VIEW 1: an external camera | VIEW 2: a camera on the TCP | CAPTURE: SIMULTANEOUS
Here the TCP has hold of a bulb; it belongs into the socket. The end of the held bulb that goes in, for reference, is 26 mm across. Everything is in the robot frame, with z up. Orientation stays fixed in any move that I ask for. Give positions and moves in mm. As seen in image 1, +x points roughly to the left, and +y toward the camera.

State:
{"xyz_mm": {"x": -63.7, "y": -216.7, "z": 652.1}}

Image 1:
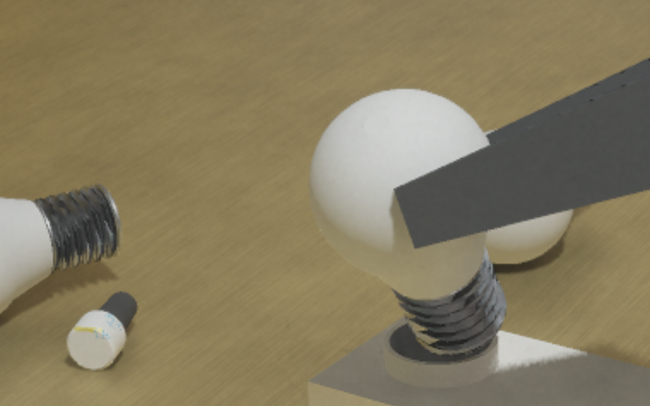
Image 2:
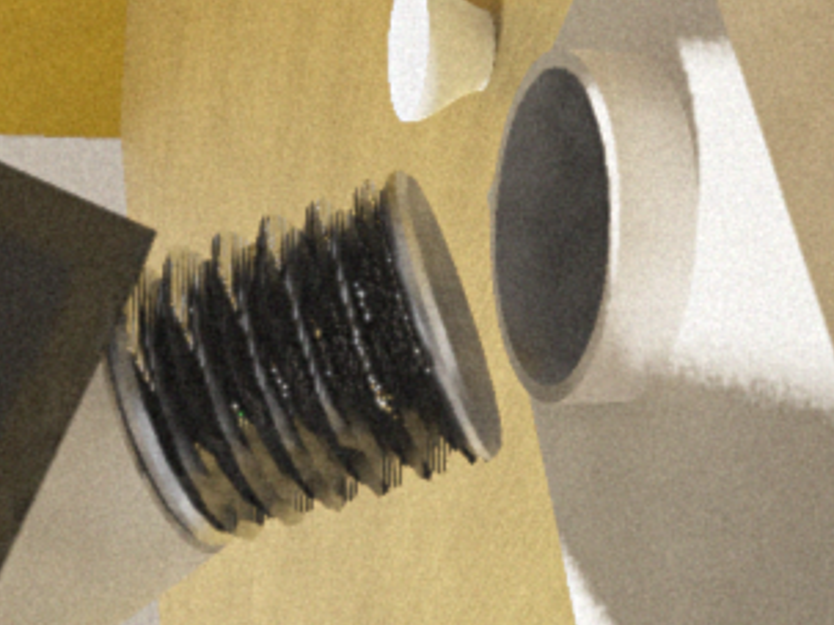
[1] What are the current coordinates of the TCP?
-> {"x": -63.7, "y": -216.7, "z": 652.1}
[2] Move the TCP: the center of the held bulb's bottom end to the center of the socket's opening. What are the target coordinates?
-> {"x": -59.4, "y": -222.8, "z": 643.3}
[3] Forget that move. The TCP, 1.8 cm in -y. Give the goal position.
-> {"x": -63.7, "y": -234.7, "z": 652.1}
